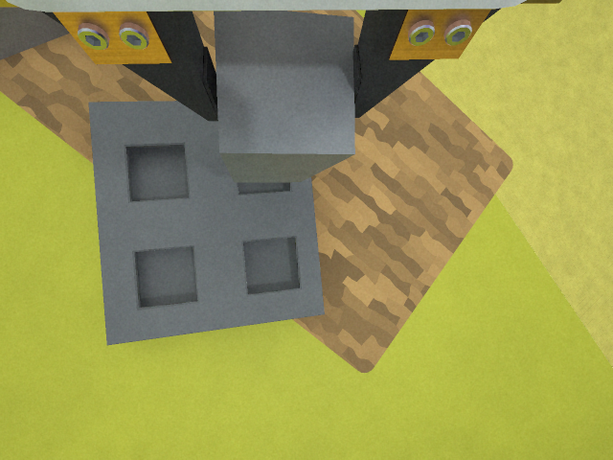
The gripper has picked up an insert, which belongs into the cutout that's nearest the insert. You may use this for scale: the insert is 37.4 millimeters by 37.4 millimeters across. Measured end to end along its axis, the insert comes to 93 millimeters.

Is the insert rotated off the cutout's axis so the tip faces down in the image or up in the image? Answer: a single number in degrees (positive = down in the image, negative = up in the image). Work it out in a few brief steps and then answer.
Tip at (267, 149)
50 mm back along its center line: (274, 125)
If it were straight, that would be at (273, 111)
The difference has a component of 13.5 px down in the image
At about 2.42 px/mm, that's 13.5 / 2.42 = 5.6 mm
Its top leans asin(5.6 / 50) = 6° that way, so its tip points up in the image
So: -6

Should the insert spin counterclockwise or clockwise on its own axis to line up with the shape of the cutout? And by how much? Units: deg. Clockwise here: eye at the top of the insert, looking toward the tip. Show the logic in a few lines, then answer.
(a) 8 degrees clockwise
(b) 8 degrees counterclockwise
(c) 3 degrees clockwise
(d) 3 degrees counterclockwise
Across its tip, its midline runs from (232, 148) to (299, 149)
Matched to the cutout, that would run from (233, 150) to (299, 147)
So it's rolled about 3° clockwise
So: d

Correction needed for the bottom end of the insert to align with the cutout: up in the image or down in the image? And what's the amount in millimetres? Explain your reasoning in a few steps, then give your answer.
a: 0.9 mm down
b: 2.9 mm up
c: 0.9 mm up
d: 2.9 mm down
Tip at (267, 149), cutout at (262, 166)
Gap along the axis ≈ 52.3 mm
Pushed straight in, it lands at (263, 170)
Its miss has a component of 4.0 px down in the image
Scale that way ≈ 1.36 px/mm
Offset = 4.0 / 1.36 = 2.9 mm
So: b

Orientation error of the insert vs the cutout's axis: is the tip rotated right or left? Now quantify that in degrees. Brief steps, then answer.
Tip at (267, 149)
50 mm back along its center line: (274, 125)
If it were straight, that would be at (273, 111)
The difference has a component of 1.3 px right
At about 2.47 px/mm, that's 1.3 / 2.47 = 0.5 mm
Its top leans asin(0.5 / 50) = 1° that way, so its tip points left
So: Left, 1 degree
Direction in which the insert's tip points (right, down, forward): [-0.19, -0.07, 0.98]
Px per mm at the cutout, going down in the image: 1.4
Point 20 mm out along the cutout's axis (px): (264, 159)
